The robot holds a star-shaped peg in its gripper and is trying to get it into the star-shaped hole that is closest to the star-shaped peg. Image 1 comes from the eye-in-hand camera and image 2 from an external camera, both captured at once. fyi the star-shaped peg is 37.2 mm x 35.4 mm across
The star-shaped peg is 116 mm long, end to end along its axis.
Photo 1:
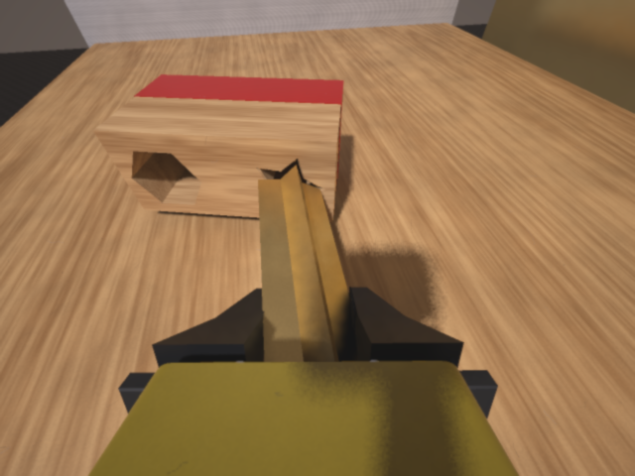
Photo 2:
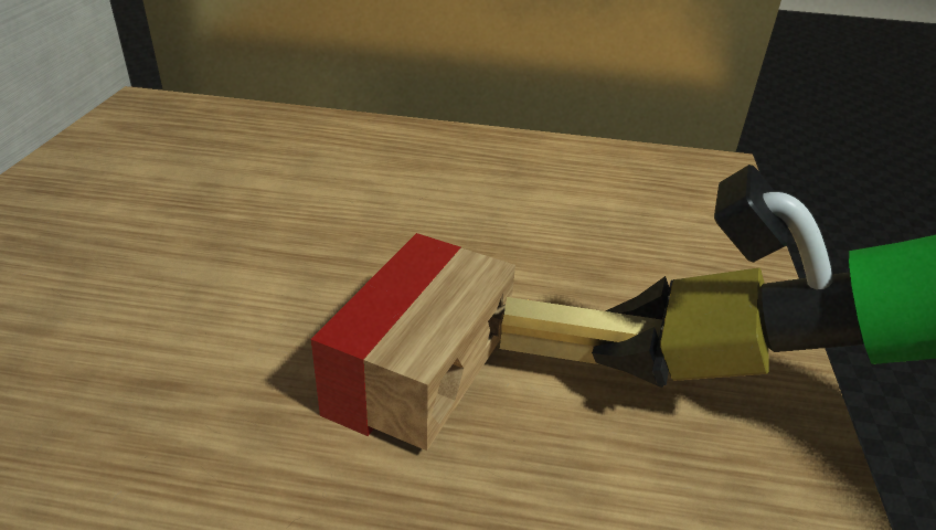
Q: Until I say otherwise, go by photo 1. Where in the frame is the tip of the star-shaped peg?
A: (287, 192)
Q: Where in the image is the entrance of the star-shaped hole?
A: (288, 187)
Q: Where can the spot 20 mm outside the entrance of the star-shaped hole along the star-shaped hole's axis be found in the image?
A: (283, 210)
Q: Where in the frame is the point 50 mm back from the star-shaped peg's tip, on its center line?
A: (297, 259)
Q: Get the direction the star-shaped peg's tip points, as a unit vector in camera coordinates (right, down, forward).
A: [-0.16, -0.74, 0.65]
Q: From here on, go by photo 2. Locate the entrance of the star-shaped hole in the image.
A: (497, 320)
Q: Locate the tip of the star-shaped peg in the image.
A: (503, 322)
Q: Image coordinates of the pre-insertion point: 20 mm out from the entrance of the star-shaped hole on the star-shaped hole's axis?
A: (522, 329)
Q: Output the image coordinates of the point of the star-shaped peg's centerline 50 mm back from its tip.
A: (573, 332)
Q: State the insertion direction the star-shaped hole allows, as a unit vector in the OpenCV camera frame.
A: [-0.90, -0.29, 0.32]
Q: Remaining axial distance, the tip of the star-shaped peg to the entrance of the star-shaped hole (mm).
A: 5.2 mm
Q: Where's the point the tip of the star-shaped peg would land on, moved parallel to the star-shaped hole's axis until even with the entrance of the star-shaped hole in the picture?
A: (497, 319)
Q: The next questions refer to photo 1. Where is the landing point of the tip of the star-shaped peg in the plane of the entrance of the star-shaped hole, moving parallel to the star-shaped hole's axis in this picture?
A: (289, 187)
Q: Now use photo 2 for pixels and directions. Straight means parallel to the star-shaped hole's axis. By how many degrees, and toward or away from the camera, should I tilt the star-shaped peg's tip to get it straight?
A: 10.9 degrees, away from the camera.
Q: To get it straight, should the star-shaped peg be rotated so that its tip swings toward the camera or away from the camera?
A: Away from the camera
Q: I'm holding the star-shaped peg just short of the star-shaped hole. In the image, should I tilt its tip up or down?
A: Up
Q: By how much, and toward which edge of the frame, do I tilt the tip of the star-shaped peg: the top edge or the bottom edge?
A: 10.3° toward the top edge
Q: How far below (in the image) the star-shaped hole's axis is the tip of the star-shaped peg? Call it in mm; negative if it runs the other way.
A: -0.4
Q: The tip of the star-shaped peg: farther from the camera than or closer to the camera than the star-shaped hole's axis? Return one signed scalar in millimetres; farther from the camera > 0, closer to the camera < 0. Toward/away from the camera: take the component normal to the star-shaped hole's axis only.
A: 0.1
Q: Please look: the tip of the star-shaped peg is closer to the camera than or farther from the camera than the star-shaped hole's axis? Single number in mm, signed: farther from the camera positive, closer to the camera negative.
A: 0.1
